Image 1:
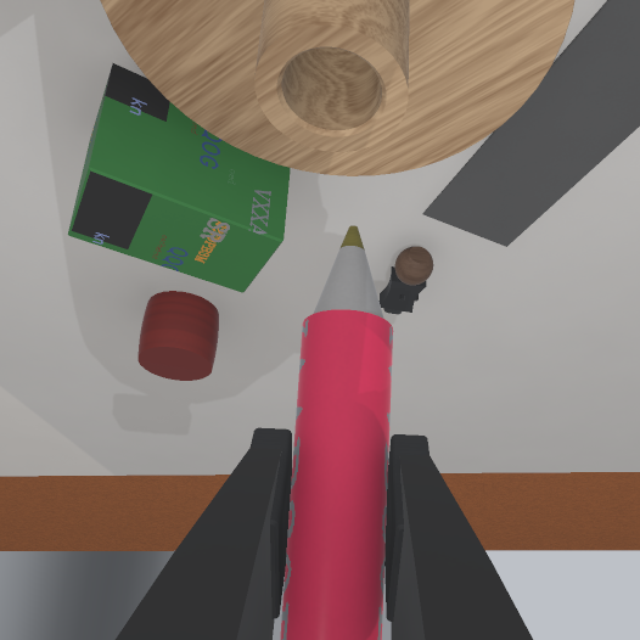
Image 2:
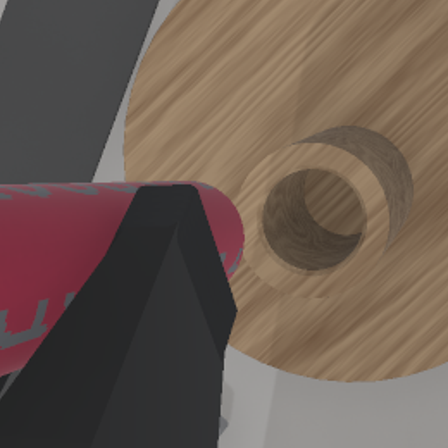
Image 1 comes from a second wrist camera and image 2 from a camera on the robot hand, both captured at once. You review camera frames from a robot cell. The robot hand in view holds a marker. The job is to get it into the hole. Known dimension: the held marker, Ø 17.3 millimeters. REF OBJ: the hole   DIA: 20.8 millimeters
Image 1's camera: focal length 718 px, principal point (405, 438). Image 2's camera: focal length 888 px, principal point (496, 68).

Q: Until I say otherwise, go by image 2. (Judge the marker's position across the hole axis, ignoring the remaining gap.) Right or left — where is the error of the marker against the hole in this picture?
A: Left
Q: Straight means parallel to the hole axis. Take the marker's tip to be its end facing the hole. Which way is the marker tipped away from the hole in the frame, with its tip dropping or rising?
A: dropping
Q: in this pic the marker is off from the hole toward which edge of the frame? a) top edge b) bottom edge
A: a
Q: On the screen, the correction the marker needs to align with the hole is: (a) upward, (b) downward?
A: (b) downward
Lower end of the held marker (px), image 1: (353, 227)
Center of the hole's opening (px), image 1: (332, 95)
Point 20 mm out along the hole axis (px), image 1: (326, 170)
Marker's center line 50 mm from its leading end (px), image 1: (340, 475)
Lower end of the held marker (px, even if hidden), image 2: (233, 231)
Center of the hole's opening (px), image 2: (311, 220)
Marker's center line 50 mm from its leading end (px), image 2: (88, 259)
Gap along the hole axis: 30.0 mm
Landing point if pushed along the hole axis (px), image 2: (282, 200)
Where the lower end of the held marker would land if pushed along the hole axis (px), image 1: (359, 114)
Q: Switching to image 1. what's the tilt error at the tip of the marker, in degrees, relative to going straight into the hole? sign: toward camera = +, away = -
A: +8°
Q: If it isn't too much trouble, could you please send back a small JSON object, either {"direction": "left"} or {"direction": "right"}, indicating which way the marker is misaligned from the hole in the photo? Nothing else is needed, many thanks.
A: {"direction": "right"}
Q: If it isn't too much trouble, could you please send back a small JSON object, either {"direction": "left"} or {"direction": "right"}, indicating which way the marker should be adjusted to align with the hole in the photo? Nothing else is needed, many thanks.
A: {"direction": "left"}
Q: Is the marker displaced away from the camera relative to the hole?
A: Yes
